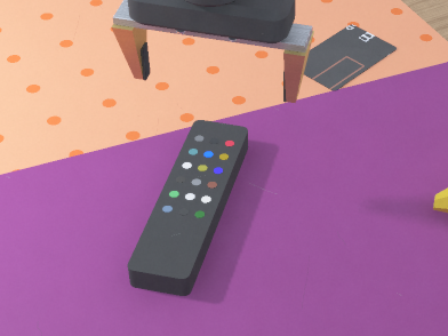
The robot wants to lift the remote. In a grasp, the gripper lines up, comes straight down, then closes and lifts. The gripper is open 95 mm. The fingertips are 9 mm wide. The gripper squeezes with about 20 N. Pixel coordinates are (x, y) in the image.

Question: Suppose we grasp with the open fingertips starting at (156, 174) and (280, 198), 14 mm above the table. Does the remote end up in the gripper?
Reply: Yes.
